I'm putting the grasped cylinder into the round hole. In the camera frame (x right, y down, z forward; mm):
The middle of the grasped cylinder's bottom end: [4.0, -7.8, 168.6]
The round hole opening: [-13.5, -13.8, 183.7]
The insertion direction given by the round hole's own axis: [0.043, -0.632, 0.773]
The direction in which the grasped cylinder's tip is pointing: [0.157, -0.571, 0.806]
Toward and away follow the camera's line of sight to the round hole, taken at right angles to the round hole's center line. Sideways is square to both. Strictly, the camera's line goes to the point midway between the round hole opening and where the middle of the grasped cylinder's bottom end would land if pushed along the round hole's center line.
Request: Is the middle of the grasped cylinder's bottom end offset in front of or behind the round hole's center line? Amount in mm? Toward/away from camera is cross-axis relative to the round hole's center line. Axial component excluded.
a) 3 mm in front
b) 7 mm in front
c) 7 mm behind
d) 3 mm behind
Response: b

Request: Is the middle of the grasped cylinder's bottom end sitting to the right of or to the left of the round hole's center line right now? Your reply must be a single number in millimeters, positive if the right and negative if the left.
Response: 18

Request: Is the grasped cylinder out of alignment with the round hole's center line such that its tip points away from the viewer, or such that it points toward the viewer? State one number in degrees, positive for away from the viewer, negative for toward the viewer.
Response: 3

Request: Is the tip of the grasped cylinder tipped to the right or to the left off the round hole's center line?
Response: right
